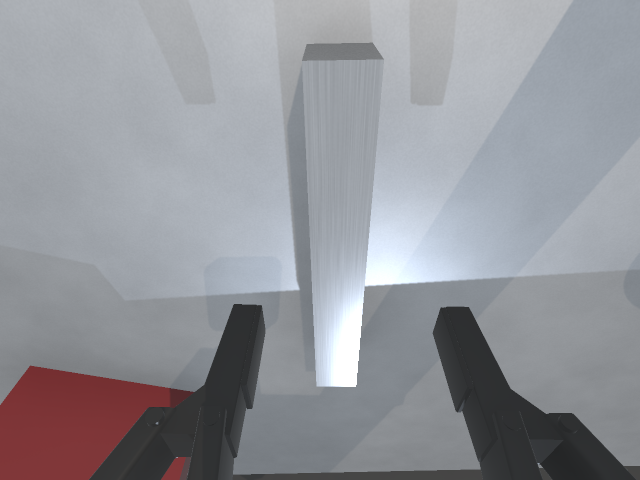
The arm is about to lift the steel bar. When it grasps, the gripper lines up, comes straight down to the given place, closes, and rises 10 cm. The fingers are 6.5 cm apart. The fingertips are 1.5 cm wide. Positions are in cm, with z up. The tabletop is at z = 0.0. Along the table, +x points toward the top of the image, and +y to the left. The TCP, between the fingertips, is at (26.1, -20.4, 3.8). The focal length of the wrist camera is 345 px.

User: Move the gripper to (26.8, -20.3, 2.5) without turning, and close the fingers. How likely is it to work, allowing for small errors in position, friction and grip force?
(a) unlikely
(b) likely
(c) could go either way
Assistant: c

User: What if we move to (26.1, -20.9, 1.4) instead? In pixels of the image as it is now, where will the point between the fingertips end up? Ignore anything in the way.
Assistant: (358, 274)
